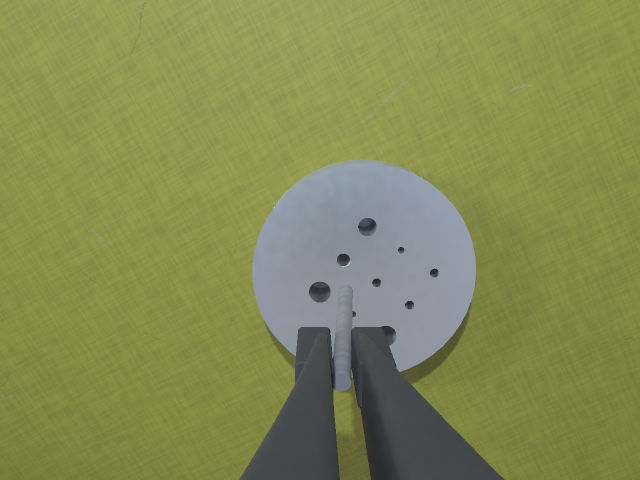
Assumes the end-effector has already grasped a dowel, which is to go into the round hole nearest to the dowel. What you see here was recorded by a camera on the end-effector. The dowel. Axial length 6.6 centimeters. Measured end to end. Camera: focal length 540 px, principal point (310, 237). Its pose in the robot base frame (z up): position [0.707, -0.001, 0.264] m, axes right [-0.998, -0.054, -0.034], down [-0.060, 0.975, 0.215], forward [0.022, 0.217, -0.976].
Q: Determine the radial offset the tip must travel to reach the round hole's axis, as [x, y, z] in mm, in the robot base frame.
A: [0.0, -1.4, 0.0]
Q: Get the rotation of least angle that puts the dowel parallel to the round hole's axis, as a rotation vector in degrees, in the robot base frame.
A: [4, -2, 0]
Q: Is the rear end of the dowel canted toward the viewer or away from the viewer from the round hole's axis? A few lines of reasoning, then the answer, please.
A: Tip at (345, 290)
50 mm back along its center line: (342, 354)
If it were straight, that would be at (350, 343)
The difference has a component of 9.8 px away from the viewer
At about 3.15 px/mm, that's 9.8 / 3.15 = 3.1 mm
Its rear end leans asin(3.1 / 50) = 4° that way, so its tip points toward the viewer
Final answer: Away
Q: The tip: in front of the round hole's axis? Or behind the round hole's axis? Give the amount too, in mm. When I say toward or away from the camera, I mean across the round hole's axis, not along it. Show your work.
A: Tip at (345, 290), round hole at (343, 260)
Gap along the axis ≈ 41.1 mm
Pushed straight in, it lands at (343, 263)
Its miss has a component of 3.0 px away from the viewer
Scale that way ≈ 2.1 px/mm
Offset = 3.0 / 2.1 = 1.4 mm
Final answer: Behind, 1.4 mm
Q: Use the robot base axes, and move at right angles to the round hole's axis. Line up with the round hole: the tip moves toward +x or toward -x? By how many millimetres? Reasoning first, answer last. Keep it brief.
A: Move to the right ≈ 0.2 mm, along [-0.99, -0.16, 0.00]
Move away from the viewer ≈ -1.4 mm, along [-0.16, 0.99, 0.00]
x: 0.2 × -0.99 + -1.4 × -0.16 = 0.0 mm
Final answer: 0.0 mm
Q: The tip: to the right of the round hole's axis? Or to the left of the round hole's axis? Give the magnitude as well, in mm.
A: Left, 0.2 mm
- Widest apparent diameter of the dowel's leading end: 14 px
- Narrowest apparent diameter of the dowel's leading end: 13 px
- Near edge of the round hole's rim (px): (342, 253)
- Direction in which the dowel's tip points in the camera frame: [0.08, -0.28, 0.96]
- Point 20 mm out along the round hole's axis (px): (344, 272)
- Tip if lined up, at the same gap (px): (345, 287)
